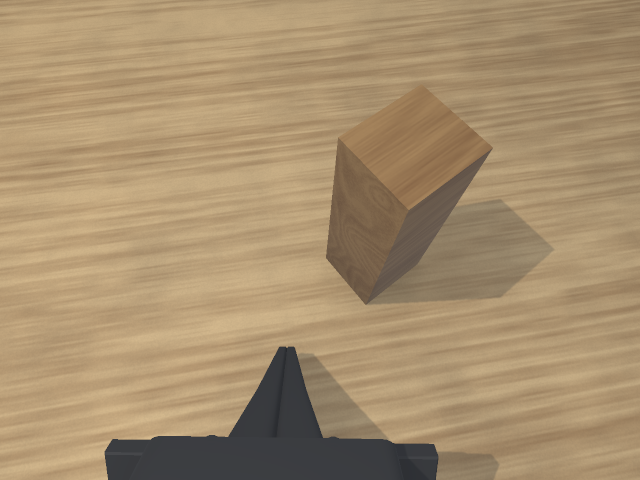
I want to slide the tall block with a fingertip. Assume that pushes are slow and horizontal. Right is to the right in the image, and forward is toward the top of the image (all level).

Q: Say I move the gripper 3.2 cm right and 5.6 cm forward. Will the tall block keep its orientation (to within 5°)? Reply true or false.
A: false

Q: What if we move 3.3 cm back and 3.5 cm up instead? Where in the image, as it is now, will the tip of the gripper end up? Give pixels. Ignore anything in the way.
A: (278, 437)

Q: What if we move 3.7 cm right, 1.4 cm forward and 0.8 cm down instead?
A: (368, 326)

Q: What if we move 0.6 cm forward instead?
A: (287, 339)

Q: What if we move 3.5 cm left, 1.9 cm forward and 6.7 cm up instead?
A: (164, 252)

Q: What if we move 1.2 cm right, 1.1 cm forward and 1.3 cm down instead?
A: (314, 333)
